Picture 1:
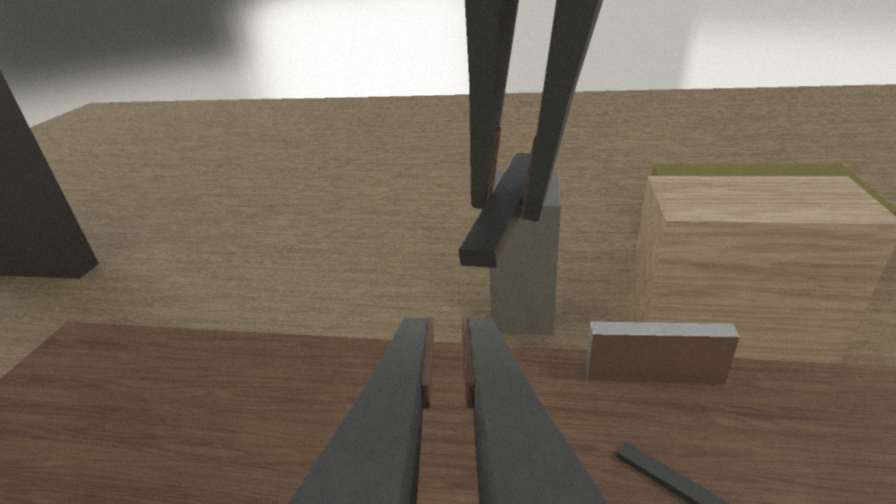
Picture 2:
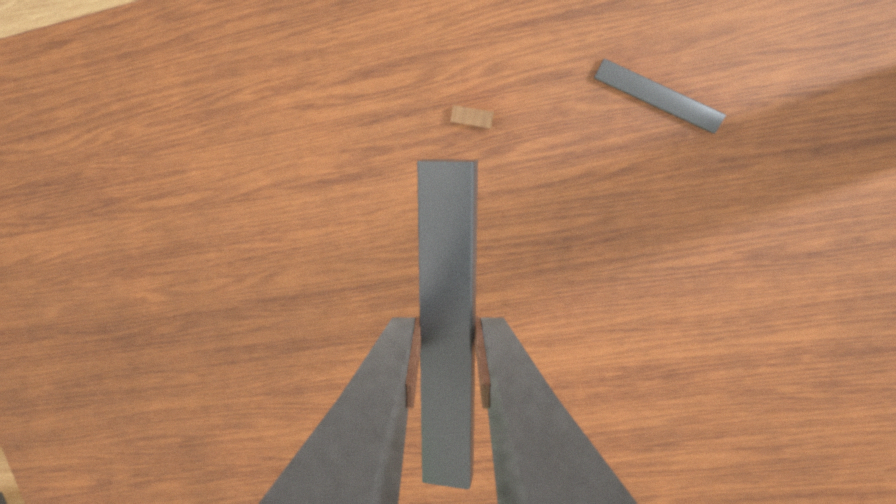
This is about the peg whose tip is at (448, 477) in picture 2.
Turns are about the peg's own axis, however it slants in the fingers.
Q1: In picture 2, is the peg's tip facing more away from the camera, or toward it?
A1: Away
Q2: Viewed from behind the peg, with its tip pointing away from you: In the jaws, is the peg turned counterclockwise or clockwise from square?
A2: Clockwise
